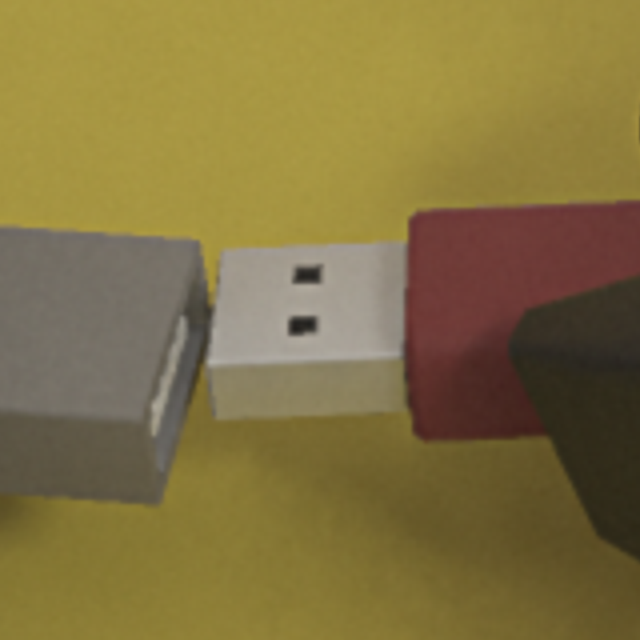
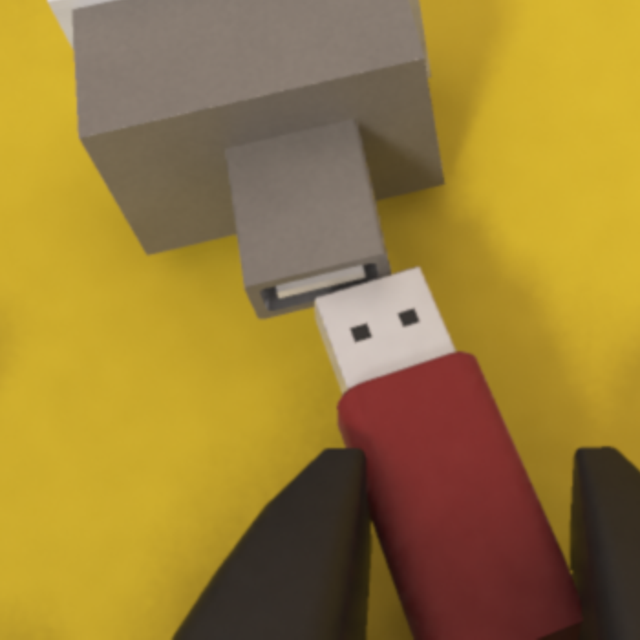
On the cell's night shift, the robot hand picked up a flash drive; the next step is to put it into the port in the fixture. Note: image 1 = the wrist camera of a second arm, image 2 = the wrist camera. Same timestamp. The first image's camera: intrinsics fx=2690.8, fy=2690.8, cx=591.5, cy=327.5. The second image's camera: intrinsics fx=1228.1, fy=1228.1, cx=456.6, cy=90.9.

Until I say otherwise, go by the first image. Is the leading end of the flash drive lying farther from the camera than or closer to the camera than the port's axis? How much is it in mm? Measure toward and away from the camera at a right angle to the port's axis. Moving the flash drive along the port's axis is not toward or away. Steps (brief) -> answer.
The first image: tip at [216, 333], port at [179, 370]
The second image: tip at [367, 291], port at [321, 287]
Let g be the gap along the axis, d the offset away from the first image's camera, and s the offset downward in the first image
s ≈ -2.4 mm
In the first image it looks 2.0 mm out along the axis: 0.97 g + 0.24 d = 2.0
In the second image it looks 4.8 mm across the axis (right is positive): 0.74 d - 0.67 s = 4.8
Solving: g = 1.0 mm, d = 4.3 mm
Answer: 4.3 mm farther
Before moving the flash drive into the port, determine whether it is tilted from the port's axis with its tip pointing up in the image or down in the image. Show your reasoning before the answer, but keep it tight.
Tip at [216, 333]
10 mm back along its center line: [378, 326]
If it were straight, that would be at [376, 345]
The difference has a component of 19.2 px up in the image
At about 16.3 px/mm, that's 19.2 / 16.3 = 1.2 mm
Its back end leans asin(1.2 / 10) = 7° that way, so its tip points down in the image
Answer: down
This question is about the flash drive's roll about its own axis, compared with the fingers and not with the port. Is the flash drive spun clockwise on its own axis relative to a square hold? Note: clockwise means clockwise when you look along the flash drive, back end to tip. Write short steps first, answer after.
Across its tip, its midline runs from [212, 303] to [220, 362]
Square in the fingers, that would run from [212, 305] to [220, 360]
So it's rolled about 4° clockwise
Answer: yes
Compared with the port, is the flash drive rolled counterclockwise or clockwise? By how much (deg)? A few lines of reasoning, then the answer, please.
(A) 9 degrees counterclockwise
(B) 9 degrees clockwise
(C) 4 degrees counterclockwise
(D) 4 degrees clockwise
Across its tip, its midline runs from [212, 303] to [220, 362]
Matched to the port, that would run from [211, 307] to [220, 358]
So it's rolled about 9° clockwise
Answer: B
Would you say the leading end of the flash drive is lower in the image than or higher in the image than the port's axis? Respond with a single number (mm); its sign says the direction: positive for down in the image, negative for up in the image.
-2.4
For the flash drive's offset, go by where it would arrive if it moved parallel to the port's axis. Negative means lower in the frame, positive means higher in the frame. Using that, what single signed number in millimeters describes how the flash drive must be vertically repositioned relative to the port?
-2.4 mm
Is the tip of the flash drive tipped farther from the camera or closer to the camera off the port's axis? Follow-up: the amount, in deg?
6 degrees closer
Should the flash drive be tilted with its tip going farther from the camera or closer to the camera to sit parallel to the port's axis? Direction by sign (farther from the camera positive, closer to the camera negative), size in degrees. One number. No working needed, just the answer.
+6
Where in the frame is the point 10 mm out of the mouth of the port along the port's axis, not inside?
[343, 383]
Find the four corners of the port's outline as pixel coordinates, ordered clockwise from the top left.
[197, 265], [207, 326], [161, 478], [149, 418]
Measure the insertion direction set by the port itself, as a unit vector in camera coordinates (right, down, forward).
[-0.99, -0.07, 0.09]
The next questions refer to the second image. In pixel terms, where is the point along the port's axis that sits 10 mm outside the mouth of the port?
[336, 371]
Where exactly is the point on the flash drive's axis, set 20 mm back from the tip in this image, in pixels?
[432, 457]
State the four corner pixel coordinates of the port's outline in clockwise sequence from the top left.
[258, 290], [375, 261], [381, 284], [268, 312]
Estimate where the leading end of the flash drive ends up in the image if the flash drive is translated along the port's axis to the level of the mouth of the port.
[365, 283]
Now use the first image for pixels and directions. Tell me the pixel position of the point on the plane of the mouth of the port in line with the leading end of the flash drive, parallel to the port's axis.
[199, 332]
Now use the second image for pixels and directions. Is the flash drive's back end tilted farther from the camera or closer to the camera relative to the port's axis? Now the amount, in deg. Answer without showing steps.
1 degree closer
